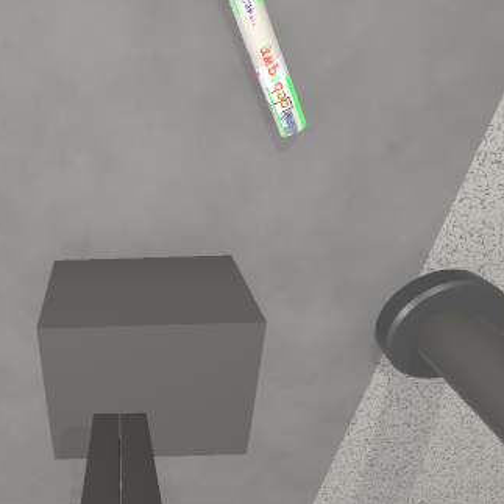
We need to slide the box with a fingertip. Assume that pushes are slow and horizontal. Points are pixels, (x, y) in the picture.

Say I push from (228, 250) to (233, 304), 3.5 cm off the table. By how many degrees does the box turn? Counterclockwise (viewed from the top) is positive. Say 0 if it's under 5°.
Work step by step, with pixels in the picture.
In the picture, it goes mostly down.
The center of mass is at (146, 353). Projected to the push's height, it's at (145, 344).
The push's line passes right of the center of mass.
Pushing down, right of the center of mass, turns it clockwise.
Answer: -18
